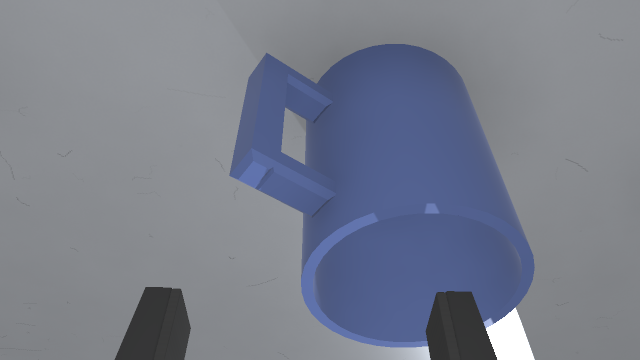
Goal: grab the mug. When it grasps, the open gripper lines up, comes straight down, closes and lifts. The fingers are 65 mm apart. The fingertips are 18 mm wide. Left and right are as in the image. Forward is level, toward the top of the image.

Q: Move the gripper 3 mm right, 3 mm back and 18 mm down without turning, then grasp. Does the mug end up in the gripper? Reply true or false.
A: true

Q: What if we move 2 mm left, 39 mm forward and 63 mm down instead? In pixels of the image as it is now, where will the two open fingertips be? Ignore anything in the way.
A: [197, 60] and [407, 65]

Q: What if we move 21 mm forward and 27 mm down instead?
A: [192, 182] and [425, 186]

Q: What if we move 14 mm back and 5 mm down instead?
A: [197, 322] and [421, 325]

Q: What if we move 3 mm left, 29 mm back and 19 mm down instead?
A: [204, 312] and [401, 315]

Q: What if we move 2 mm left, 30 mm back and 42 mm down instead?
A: [216, 258] and [394, 261]

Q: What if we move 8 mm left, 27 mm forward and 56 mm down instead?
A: [181, 107] and [388, 111]
